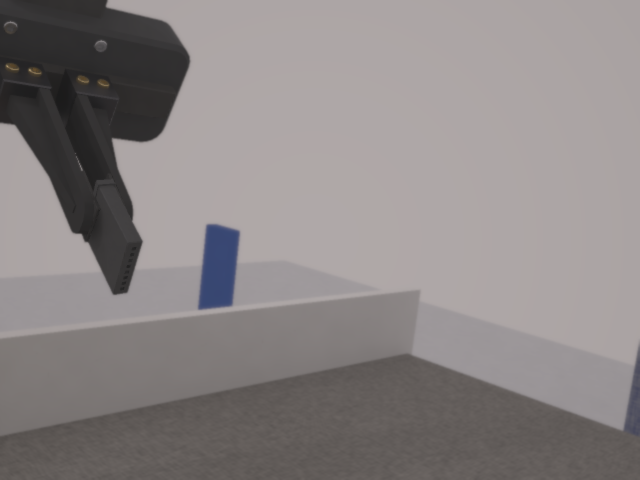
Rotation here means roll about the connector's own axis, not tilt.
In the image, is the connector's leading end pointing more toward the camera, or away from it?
toward

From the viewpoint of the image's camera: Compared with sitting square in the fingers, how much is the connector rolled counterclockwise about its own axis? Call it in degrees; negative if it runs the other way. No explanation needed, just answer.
7.8

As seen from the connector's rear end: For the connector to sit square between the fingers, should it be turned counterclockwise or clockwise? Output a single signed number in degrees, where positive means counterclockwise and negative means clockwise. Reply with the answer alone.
7.8

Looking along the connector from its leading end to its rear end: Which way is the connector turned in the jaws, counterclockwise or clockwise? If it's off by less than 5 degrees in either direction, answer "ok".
counterclockwise
